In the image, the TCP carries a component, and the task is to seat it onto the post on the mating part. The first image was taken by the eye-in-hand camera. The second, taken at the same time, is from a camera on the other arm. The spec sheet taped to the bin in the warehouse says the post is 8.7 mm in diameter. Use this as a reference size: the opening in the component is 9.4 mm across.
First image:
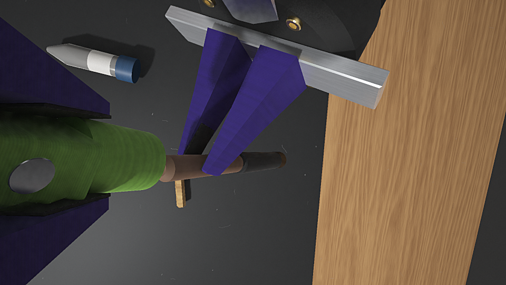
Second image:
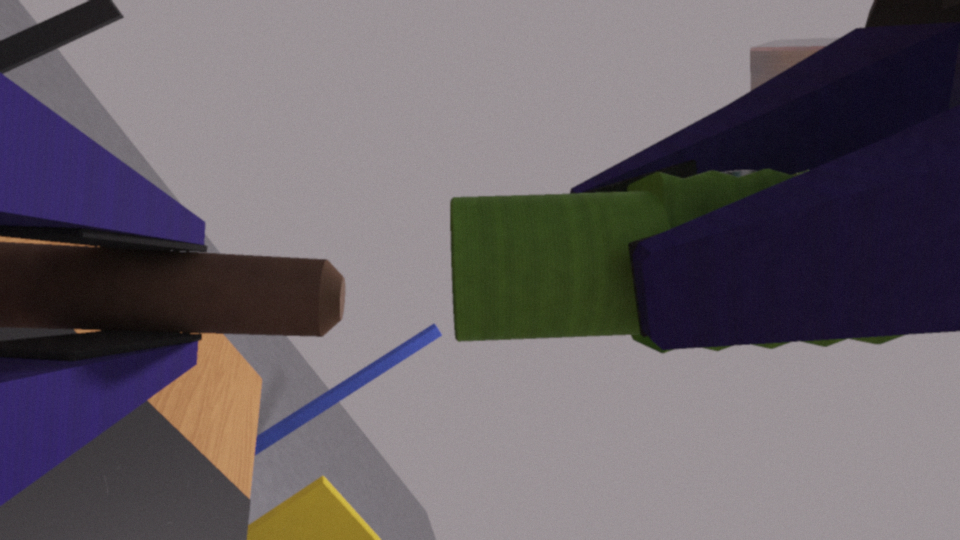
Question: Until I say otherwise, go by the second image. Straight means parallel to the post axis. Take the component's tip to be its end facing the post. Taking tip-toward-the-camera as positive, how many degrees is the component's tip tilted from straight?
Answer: -8 degrees
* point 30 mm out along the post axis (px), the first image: (50, 177)
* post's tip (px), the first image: (160, 168)
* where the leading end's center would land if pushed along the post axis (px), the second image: (338, 263)
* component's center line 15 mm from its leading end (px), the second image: (593, 264)
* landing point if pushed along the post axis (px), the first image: (174, 159)
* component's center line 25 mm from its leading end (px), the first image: (36, 153)
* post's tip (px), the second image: (342, 298)
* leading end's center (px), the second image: (453, 269)
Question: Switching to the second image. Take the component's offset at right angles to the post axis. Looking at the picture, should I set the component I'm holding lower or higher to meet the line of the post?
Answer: lower
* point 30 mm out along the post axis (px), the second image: (595, 309)
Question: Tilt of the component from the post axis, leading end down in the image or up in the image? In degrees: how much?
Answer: down, 5°
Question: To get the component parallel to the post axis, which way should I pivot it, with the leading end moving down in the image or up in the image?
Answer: up
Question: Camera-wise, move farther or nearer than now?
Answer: Farther
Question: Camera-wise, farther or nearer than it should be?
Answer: Nearer
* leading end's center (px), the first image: (142, 160)
